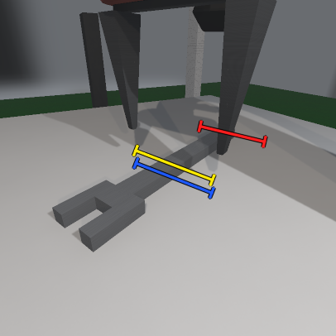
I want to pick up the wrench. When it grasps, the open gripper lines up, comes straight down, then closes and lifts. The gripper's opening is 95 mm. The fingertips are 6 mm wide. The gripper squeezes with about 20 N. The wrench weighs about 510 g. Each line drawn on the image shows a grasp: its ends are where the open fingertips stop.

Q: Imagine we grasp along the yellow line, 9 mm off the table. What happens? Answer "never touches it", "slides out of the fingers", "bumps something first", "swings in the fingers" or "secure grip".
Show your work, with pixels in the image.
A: Open fingertips: (135, 150) and (212, 180)
Way in: clear.
The fingers overlap it by 3 mm from their tips.
Width at the pads: 19 mm
Once gripped, the pads press on it head-on.
Weight: about 510 g
Center of mass: (172, 166), 3 mm horizontally from the middle of where it's gripped
The pads can hold that.
Answer: secure grip
